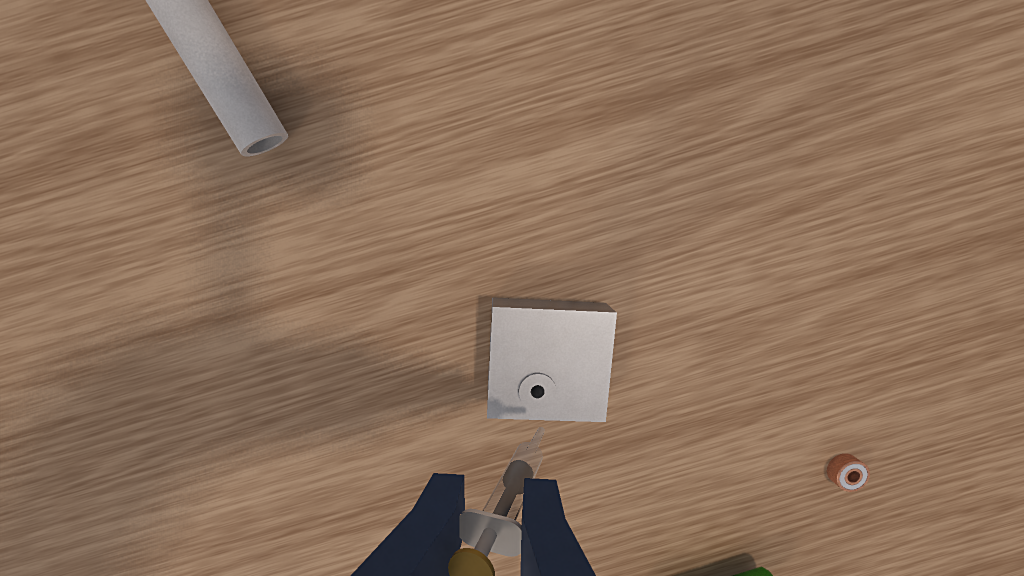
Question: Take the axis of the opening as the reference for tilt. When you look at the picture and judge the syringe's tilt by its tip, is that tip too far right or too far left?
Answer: The tip is too far right.
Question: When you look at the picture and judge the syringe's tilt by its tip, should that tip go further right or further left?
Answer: The tip should go further left.
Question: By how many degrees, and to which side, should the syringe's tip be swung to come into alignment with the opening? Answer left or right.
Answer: 19.2 degrees, left
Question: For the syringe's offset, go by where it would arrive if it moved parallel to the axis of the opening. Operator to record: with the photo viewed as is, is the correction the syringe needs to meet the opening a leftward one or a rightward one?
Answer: Rightward
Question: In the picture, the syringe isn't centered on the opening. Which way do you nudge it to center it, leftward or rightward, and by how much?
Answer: Rightward, 2.2 mm
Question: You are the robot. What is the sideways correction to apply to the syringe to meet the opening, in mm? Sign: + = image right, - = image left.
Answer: +2.2 mm
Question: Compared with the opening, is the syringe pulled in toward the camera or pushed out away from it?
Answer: Pushed out
